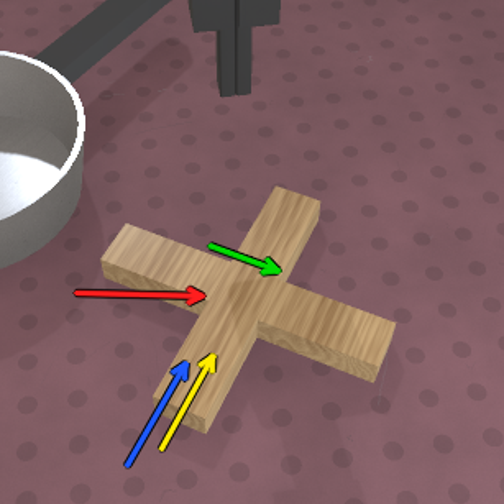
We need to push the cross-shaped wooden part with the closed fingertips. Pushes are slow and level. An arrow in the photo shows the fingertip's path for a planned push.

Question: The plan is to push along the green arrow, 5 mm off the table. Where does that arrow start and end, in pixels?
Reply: From (210, 246) to (277, 270)

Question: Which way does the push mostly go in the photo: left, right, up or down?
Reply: right

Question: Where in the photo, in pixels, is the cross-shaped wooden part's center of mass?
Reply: (243, 299)

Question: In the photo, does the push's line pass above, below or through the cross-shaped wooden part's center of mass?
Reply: Above it

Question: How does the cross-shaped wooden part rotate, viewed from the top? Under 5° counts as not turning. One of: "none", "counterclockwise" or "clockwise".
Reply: clockwise
